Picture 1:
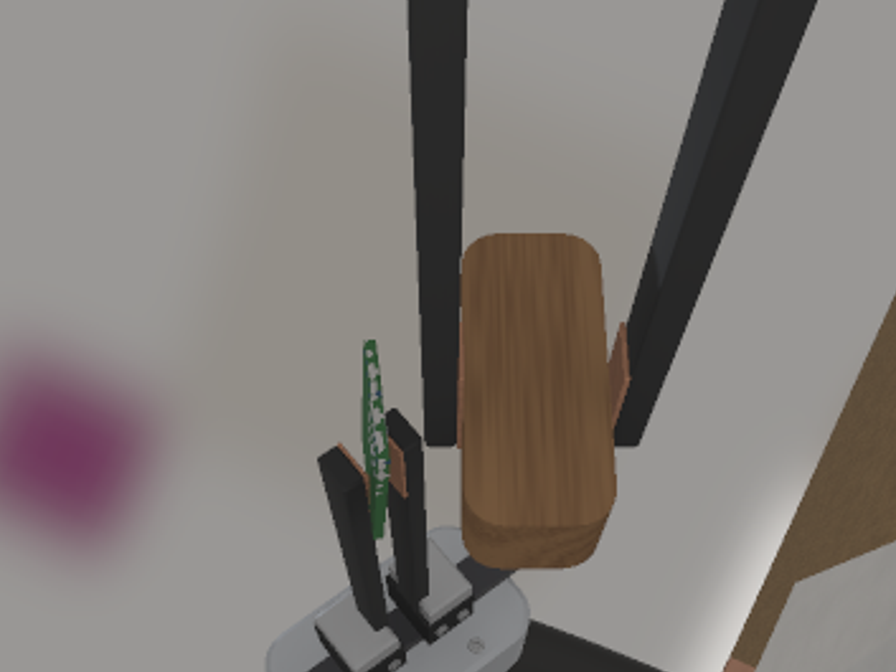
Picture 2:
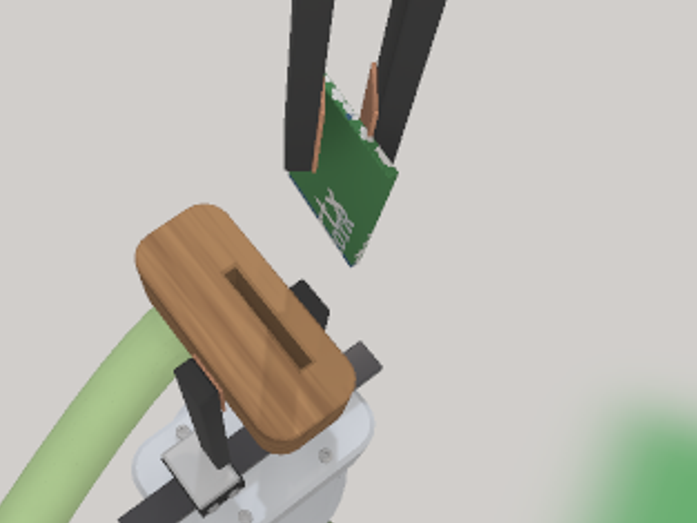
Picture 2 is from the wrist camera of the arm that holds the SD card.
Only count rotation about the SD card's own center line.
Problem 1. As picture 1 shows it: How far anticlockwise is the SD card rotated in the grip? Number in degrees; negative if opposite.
-31

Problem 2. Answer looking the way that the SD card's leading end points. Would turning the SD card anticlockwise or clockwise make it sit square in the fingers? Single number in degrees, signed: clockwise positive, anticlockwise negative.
+31

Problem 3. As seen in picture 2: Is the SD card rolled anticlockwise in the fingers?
yes
